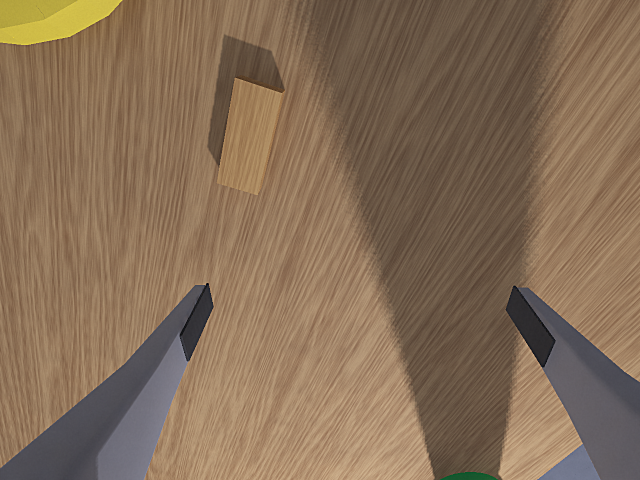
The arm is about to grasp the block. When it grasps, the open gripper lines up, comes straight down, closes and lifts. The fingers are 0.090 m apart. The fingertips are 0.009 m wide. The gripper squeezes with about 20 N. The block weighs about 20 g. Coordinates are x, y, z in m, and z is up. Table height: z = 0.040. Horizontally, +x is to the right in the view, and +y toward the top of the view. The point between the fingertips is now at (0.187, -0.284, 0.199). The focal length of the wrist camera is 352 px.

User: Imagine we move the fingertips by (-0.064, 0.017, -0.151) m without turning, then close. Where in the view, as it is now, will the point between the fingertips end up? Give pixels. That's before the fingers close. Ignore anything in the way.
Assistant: (248, 127)

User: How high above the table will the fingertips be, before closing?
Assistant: 0.008 m

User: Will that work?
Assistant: Yes

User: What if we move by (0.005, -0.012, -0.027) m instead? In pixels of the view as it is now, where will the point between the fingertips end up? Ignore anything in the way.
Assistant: (365, 277)

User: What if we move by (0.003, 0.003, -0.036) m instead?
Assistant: (359, 232)

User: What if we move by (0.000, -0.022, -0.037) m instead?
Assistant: (350, 281)

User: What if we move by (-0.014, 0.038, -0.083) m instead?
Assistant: (320, 113)

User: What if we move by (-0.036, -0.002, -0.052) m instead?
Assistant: (268, 223)

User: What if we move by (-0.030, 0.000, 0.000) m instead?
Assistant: (259, 294)

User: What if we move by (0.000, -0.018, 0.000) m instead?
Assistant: (354, 339)

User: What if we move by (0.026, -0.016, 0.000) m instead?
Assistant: (434, 337)
